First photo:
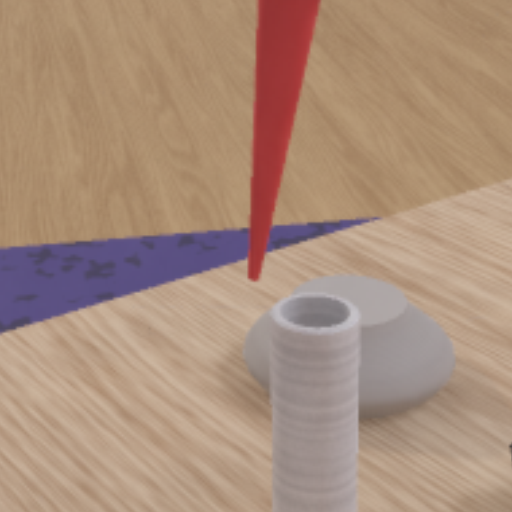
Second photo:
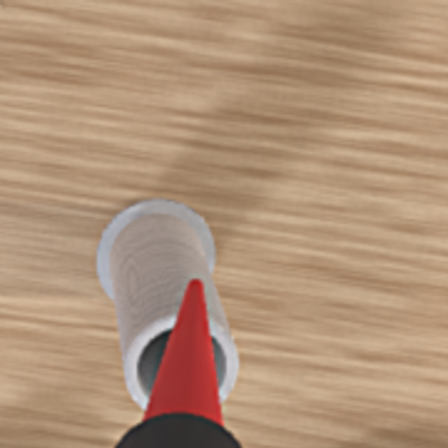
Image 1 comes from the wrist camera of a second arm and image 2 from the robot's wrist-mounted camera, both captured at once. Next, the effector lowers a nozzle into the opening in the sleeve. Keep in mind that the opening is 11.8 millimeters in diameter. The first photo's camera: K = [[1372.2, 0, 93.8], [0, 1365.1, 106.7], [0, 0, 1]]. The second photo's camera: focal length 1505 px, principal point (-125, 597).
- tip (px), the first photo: (253, 278)
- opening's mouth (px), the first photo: (315, 311)
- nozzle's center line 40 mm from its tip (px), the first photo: (283, 43)
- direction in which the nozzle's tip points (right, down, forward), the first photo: [-0.07, 0.93, 0.37]
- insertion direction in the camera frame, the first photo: [0.05, 0.95, 0.32]
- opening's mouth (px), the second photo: (181, 369)
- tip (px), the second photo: (195, 286)
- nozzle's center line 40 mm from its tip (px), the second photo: (182, 429)
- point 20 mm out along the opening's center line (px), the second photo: (195, 427)
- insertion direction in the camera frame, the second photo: [0.09, -0.49, 0.87]
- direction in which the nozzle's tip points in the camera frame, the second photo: [0.21, -0.52, 0.83]
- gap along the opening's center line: 11.3 mm
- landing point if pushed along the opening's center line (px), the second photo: (187, 259)
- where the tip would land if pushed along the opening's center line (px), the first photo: (254, 341)
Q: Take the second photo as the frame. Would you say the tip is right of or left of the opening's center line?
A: right
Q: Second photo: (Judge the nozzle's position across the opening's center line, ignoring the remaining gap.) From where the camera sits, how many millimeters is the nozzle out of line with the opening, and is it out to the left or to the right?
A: 4.2 mm, to the right
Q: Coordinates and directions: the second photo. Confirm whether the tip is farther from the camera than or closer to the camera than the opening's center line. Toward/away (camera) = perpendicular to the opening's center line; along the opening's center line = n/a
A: closer
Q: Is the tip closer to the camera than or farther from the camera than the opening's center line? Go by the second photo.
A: closer
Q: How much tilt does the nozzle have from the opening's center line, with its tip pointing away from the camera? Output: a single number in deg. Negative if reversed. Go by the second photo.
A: -0.8
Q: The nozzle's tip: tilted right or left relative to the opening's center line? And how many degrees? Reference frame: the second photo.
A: right, 7.4 degrees
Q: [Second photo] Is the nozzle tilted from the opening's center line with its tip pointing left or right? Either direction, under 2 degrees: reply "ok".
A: right
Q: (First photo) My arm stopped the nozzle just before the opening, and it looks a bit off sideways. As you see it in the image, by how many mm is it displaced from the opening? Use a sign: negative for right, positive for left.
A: +10.0 mm
